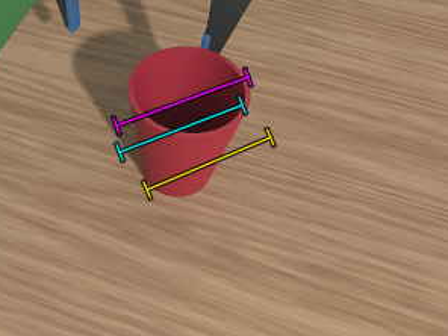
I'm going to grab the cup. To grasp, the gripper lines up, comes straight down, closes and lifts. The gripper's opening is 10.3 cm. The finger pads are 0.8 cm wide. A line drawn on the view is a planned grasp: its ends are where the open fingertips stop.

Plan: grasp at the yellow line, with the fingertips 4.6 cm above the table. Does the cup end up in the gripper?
No.
